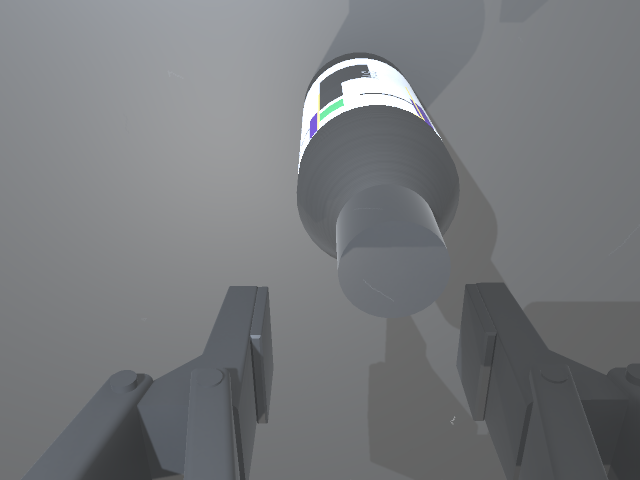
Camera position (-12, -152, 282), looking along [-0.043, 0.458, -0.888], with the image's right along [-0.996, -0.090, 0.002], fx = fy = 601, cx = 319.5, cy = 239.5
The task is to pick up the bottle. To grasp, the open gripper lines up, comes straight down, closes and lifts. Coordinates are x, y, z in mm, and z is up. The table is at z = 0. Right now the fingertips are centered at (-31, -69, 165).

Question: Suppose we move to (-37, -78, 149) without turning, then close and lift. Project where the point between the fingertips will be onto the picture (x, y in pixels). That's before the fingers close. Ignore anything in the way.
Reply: (387, 262)

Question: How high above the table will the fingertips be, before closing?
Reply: 149 mm

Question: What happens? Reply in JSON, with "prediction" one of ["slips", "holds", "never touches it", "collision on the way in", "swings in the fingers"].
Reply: {"prediction": "holds"}

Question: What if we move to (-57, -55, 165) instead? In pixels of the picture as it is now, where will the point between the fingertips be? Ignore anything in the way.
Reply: (461, 380)
